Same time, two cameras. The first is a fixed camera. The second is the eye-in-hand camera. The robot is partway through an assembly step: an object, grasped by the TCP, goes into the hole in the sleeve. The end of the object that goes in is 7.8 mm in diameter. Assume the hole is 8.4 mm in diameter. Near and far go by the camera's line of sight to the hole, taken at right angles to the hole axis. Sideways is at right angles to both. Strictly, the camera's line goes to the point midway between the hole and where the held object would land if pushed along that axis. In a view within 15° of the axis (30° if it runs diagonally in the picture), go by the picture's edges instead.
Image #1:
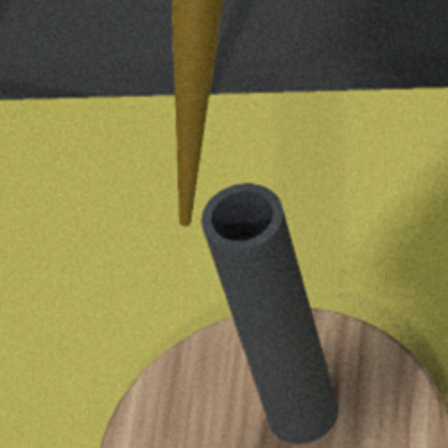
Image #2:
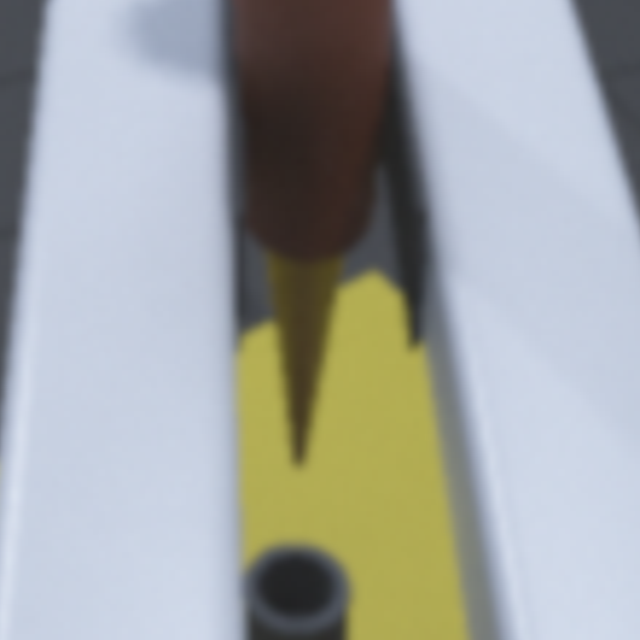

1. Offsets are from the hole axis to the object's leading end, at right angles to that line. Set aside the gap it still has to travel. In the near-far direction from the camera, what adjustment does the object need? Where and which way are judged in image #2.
Move it nearer the camera.
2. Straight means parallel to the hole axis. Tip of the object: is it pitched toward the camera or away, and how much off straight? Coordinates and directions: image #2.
Away, 19°
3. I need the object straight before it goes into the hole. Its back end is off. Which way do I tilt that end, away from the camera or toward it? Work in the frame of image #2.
Away from the camera.
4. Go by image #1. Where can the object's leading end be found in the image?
(185, 222)
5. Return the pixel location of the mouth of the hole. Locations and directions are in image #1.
(242, 215)
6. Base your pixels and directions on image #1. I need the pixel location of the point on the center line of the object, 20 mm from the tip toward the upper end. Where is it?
(191, 101)
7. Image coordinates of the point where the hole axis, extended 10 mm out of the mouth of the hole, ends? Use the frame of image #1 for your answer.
(228, 172)
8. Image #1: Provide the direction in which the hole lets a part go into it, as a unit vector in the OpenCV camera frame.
[0.01, 0.59, 0.81]
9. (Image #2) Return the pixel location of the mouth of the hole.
(296, 585)
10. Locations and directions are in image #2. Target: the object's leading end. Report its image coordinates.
(298, 461)
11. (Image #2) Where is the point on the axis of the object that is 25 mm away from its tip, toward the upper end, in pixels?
(302, 346)
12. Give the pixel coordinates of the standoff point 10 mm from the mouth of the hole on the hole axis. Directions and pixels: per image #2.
(298, 516)
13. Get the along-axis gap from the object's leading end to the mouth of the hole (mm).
8
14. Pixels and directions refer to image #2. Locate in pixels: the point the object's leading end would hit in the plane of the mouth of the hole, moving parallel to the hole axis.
(297, 518)
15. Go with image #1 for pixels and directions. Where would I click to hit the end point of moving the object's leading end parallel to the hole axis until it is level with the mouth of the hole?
(197, 258)
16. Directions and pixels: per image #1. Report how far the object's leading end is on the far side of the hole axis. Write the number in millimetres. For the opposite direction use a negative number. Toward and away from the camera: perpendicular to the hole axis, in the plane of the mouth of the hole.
-5
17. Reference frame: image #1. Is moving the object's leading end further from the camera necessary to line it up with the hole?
yes
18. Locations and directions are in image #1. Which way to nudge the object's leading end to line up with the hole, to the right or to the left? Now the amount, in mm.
7 mm right
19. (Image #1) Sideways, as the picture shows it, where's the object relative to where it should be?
Too far left
